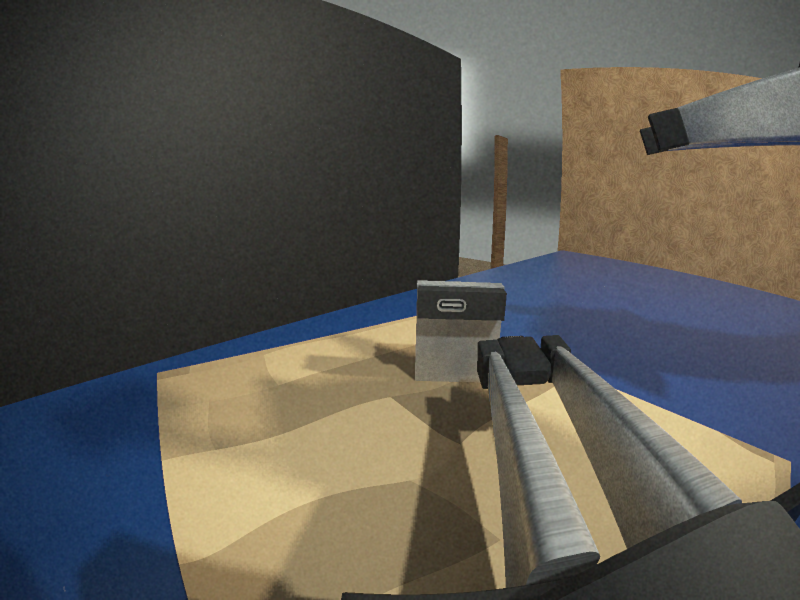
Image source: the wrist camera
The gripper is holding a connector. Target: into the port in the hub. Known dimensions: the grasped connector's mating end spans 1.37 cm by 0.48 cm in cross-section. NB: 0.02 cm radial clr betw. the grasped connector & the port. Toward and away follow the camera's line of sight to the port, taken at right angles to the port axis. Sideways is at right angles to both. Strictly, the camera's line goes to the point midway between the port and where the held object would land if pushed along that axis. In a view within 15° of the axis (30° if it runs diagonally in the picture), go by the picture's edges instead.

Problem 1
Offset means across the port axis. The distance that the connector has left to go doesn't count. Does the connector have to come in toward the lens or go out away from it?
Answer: in
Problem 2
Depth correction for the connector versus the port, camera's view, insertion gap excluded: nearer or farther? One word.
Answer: nearer
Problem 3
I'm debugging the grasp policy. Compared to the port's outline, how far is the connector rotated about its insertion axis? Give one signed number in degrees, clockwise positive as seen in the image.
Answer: -5°
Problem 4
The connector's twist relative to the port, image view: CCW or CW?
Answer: CCW
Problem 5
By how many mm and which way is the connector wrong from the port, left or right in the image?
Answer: 23.7 mm right
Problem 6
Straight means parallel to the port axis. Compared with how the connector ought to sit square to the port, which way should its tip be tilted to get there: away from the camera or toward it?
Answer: Toward it
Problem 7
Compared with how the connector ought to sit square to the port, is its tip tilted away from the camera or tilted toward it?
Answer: Away from the camera
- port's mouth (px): (451, 305)
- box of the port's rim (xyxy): [439, 300, 464, 310]
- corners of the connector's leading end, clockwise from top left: (499, 336), (524, 335), (524, 343), (499, 345)
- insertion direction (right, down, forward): [0.08, -0.29, 0.95]
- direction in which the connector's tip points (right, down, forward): [0.13, -0.23, 0.96]
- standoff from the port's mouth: 17.8 mm
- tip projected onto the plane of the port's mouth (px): (505, 328)
